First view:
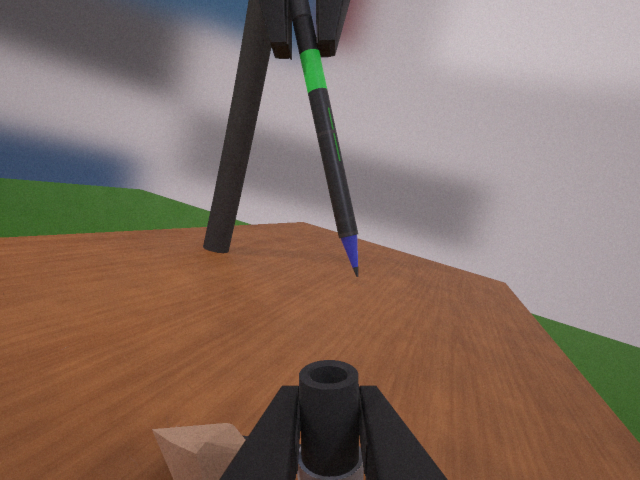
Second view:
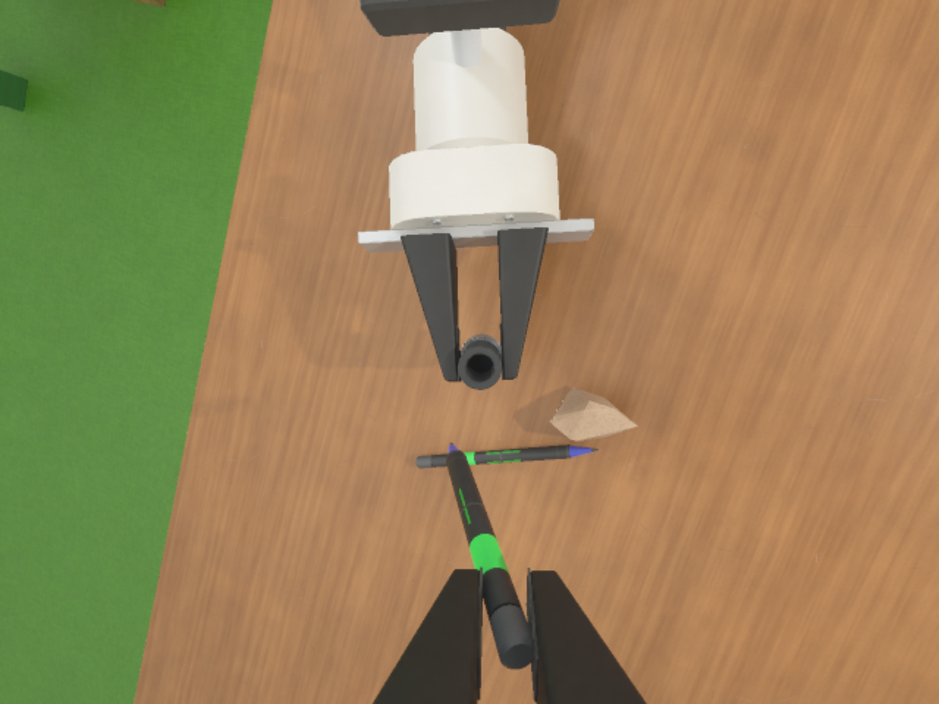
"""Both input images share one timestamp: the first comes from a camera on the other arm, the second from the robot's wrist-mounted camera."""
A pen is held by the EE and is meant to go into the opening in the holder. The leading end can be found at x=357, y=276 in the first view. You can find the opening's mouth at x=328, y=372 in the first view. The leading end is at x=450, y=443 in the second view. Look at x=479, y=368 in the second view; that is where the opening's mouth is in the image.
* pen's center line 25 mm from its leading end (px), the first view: x=344, y=218
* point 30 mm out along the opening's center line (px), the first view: x=327, y=289
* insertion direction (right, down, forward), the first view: [0.02, 0.99, 0.13]
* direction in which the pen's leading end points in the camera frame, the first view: [0.21, 0.98, 0.01]
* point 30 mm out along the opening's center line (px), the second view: x=478, y=378
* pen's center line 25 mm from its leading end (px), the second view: x=458, y=468
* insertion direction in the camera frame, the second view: [0.04, -0.11, 0.99]
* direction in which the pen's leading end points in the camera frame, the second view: [-0.15, -0.22, 0.96]
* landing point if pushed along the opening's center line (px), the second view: x=455, y=426
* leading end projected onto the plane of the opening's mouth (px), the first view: x=357, y=340
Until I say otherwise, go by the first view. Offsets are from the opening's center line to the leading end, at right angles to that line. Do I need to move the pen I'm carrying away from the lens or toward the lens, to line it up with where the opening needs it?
I need to move it toward the lens.
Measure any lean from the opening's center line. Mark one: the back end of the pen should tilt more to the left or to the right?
right
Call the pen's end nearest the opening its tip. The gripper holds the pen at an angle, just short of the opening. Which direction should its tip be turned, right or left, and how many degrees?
Left, 11 degrees
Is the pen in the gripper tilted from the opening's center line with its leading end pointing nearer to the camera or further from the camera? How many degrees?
6 deg nearer
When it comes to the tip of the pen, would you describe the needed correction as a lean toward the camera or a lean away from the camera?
Away
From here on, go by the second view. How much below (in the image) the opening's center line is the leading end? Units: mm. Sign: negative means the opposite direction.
28.4
